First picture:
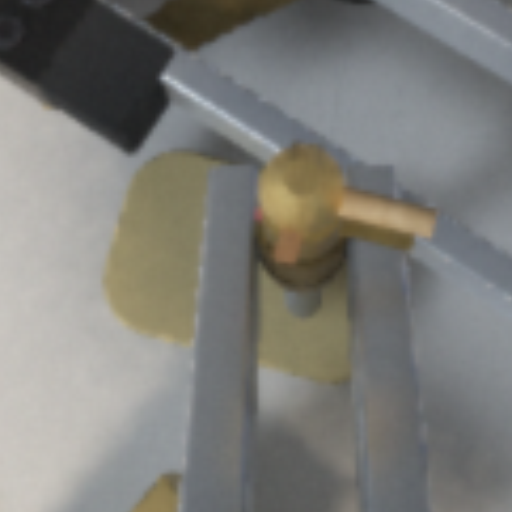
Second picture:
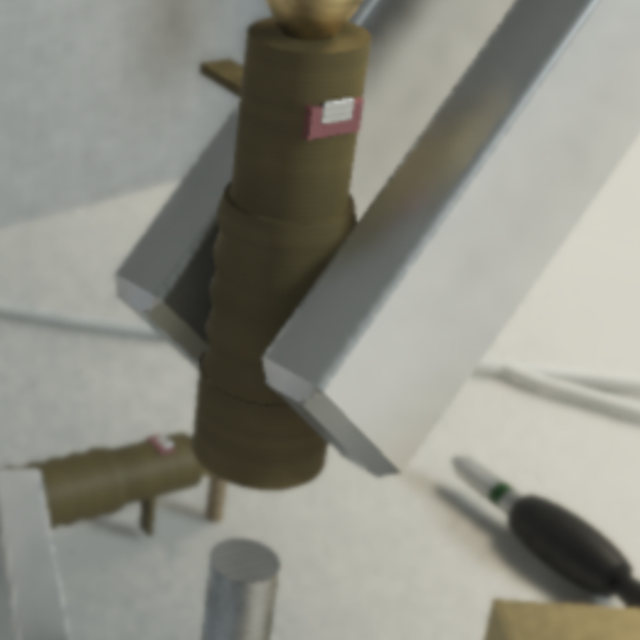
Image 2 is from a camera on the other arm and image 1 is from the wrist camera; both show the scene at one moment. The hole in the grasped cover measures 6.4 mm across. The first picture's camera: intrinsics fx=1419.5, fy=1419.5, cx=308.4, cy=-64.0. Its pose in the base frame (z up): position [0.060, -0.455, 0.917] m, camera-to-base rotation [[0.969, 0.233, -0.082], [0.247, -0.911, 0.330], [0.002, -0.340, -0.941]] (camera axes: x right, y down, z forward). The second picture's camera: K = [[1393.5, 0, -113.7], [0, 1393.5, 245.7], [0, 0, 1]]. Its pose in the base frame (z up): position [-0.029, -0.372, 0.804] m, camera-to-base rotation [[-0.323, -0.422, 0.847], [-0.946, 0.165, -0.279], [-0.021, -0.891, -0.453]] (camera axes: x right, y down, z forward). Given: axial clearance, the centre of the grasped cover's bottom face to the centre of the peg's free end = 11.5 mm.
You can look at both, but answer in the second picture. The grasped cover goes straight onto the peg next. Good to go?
Yes. It's lined up and straight, so push it straight on.
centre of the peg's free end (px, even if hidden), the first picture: x=303, y=260
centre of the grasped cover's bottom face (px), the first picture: x=303, y=248
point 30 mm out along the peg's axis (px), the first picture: x=302, y=227
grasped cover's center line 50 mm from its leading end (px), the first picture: x=302, y=178
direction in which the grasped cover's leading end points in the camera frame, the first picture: [0.00, 0.34, 0.94]
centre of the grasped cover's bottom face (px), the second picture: x=257, y=453
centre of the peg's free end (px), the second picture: x=244, y=559
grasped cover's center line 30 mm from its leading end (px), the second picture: x=296, y=128
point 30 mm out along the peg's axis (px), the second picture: x=280, y=262
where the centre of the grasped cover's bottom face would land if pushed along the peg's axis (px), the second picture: x=244, y=559
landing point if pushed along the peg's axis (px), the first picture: x=303, y=260
